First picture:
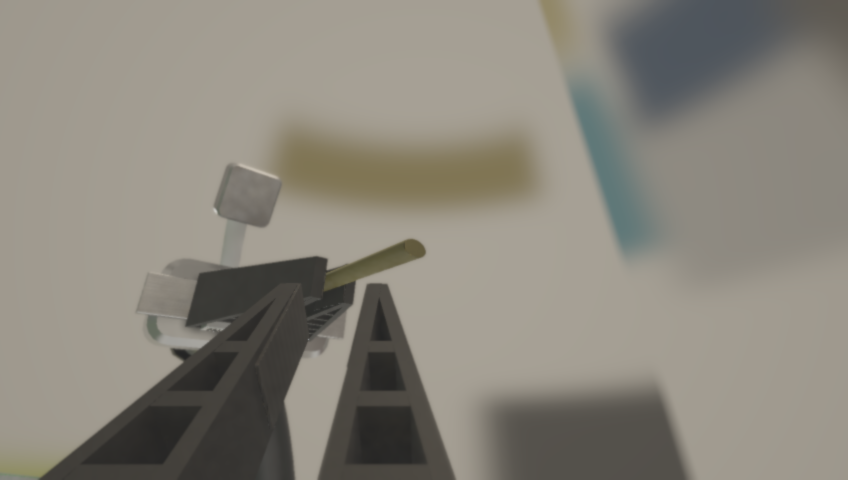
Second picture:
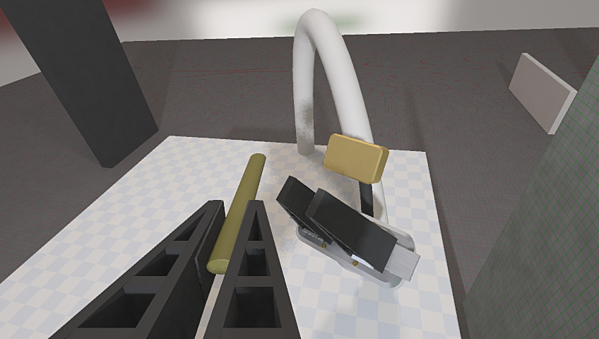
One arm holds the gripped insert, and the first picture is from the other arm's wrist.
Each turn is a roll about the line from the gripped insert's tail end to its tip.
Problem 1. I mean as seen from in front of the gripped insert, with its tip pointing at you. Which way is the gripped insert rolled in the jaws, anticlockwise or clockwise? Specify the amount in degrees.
Clockwise, 5°
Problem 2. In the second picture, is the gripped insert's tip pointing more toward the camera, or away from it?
Away
